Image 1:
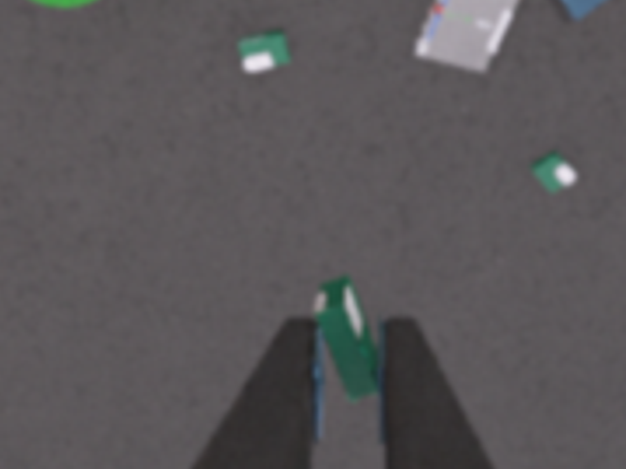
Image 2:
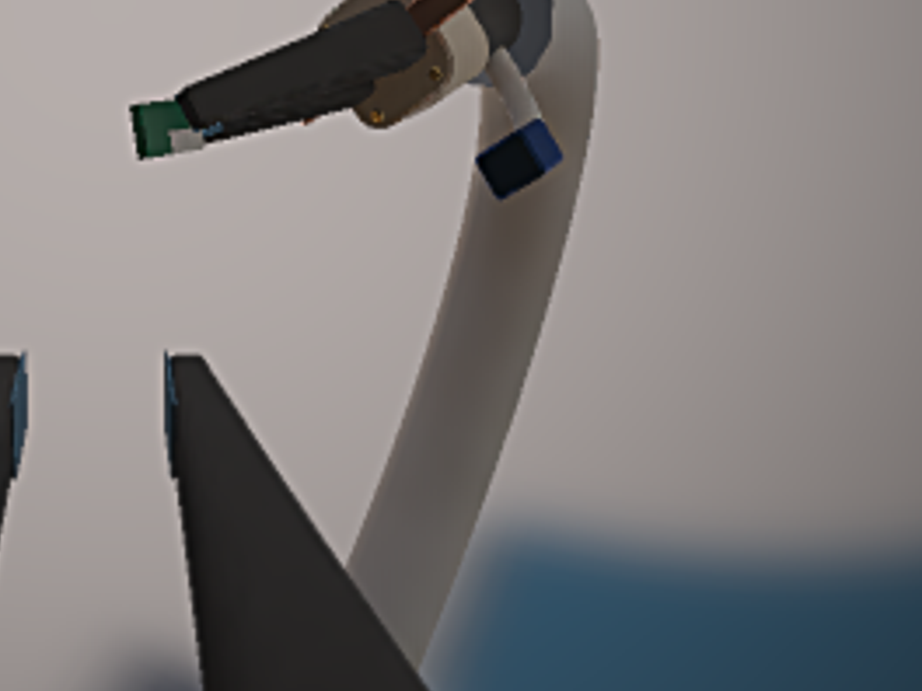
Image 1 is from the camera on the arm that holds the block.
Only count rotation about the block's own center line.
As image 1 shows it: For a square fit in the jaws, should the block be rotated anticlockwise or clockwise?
Clockwise
